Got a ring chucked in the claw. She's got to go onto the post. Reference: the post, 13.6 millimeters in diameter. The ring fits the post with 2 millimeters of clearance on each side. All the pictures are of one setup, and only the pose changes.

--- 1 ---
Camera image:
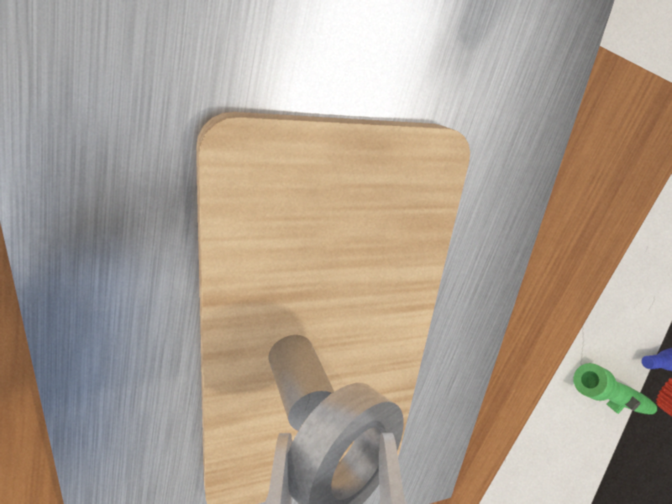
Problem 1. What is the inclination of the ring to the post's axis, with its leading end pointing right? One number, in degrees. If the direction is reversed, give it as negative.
-23.1
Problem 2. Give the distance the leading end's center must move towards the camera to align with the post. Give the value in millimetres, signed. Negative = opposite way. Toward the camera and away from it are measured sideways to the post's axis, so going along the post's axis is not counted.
-0.4
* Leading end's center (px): [334, 439]
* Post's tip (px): [314, 411]
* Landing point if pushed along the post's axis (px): [320, 407]
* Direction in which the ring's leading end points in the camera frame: [-0.68, -0.31, 0.66]

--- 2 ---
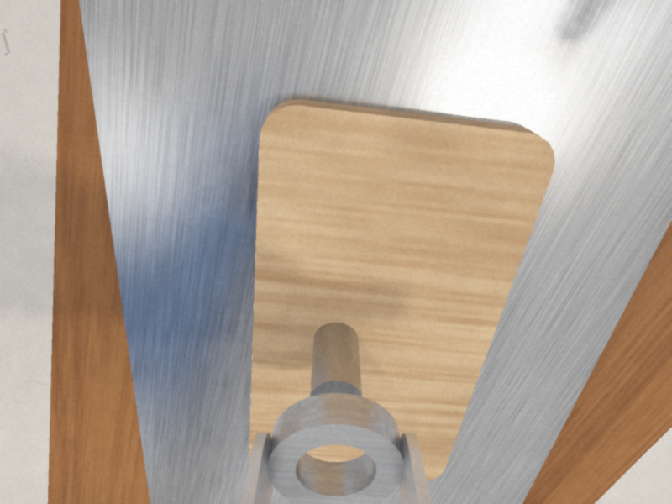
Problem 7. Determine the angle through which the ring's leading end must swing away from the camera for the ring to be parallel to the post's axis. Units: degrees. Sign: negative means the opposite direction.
0.0
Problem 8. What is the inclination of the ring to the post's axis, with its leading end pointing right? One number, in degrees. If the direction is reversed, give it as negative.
0.0
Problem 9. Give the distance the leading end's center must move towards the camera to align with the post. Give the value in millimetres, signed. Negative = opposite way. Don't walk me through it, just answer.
0.0
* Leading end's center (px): [336, 437]
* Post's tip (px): [336, 400]
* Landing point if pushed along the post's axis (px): [336, 400]
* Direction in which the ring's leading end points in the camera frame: [0.00, -0.48, 0.88]

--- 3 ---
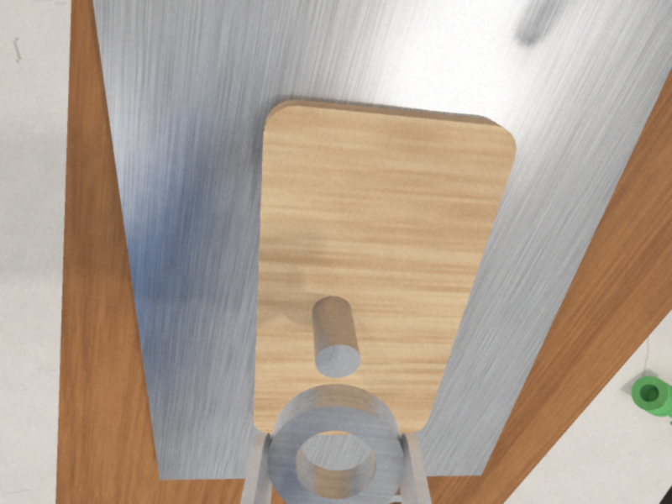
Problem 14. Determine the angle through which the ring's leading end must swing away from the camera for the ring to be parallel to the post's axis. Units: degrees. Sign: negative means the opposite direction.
-16.5
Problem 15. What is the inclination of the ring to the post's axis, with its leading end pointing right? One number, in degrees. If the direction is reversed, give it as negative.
4.9
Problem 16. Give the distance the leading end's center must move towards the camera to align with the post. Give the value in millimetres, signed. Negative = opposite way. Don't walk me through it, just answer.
-4.7
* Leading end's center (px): [336, 439]
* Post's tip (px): [338, 361]
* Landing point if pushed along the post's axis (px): [327, 351]
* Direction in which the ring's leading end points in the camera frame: [0.02, -0.26, 0.96]

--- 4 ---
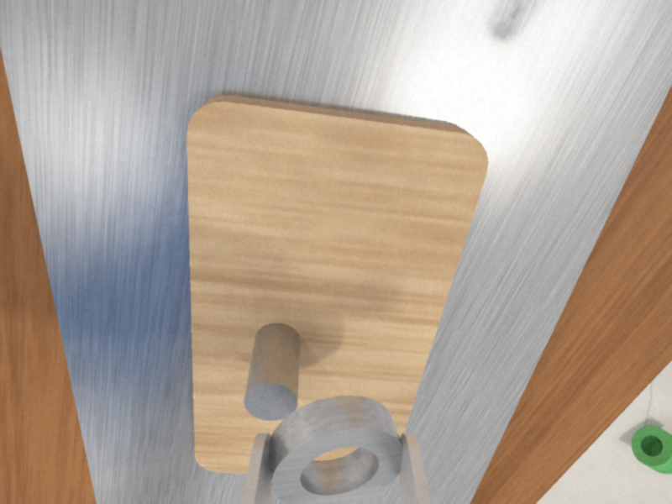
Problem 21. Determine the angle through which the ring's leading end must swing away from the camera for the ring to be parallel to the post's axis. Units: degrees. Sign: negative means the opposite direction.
3.0
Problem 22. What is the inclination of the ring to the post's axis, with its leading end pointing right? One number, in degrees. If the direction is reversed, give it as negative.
-9.6
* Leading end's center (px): [332, 437]
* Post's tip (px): [270, 402]
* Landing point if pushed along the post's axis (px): [331, 402]
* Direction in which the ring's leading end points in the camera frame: [-0.20, -0.54, 0.82]

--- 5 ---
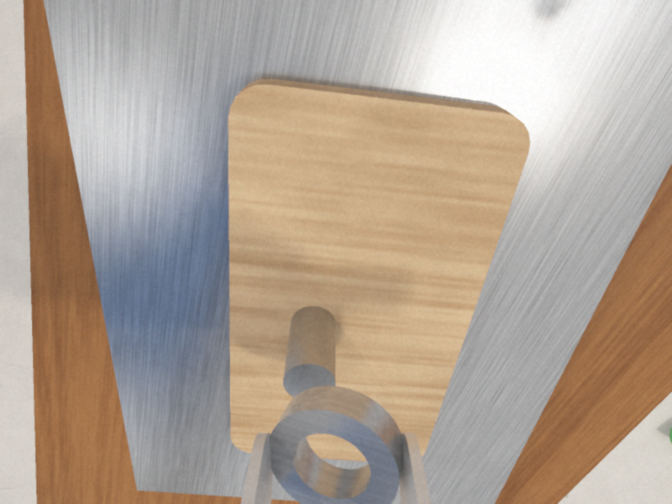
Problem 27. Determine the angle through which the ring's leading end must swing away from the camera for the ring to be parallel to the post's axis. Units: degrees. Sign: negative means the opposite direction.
-10.2
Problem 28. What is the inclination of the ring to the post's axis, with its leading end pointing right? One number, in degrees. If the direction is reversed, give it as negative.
16.0
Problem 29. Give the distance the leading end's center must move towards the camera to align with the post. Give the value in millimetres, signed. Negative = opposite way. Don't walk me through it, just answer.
3.4
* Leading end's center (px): [341, 438]
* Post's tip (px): [309, 383]
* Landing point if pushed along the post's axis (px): [340, 393]
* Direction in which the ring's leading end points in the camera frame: [0.27, -0.33, 0.90]

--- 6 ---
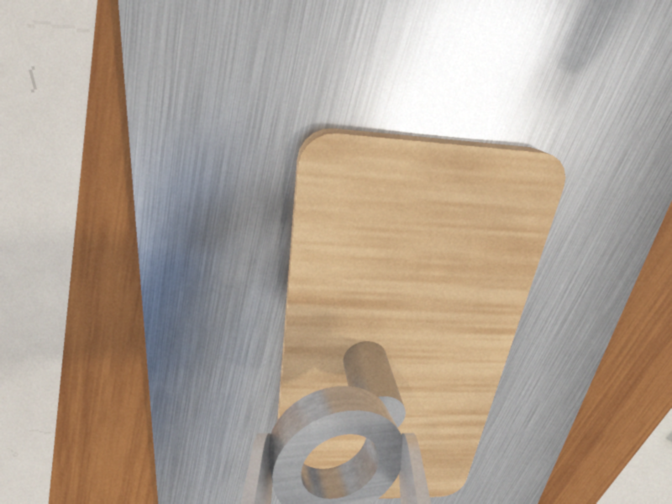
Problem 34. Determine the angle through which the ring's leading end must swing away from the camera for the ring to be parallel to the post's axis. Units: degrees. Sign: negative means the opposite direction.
-3.2
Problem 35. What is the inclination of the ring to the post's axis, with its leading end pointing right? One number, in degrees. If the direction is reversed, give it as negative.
-8.9
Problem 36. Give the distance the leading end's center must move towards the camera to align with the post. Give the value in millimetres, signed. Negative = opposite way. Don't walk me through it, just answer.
-6.8
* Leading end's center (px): [331, 438]
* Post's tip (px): [380, 416]
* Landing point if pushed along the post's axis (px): [327, 407]
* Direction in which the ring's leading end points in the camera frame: [-0.26, -0.34, 0.91]
